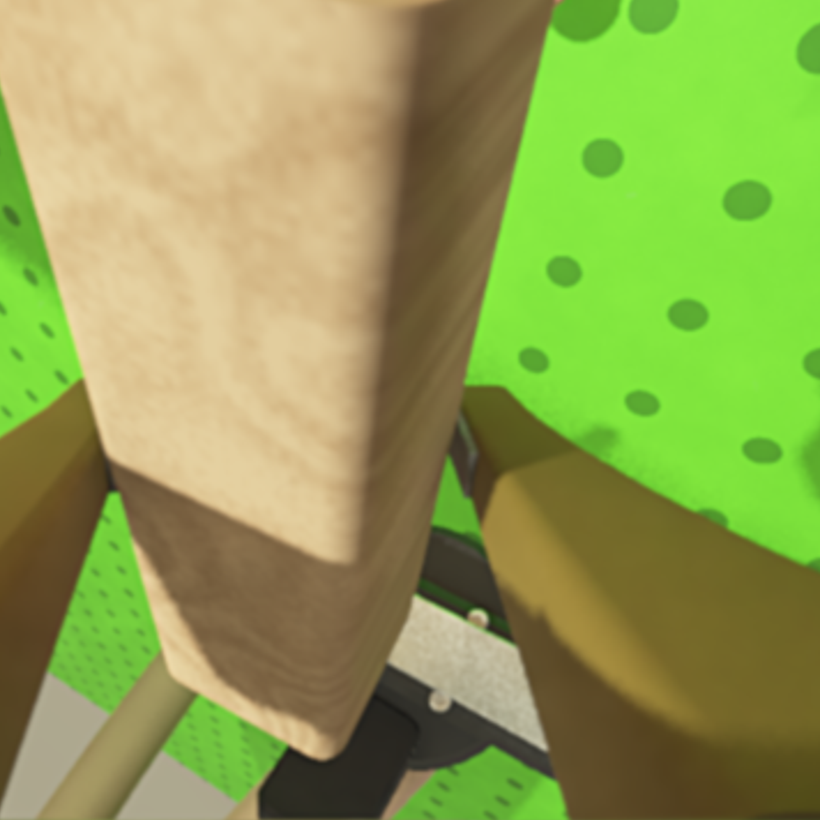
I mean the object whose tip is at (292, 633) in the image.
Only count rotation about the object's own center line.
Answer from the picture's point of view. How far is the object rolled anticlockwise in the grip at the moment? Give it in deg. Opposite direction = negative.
-29
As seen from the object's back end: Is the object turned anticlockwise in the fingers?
No
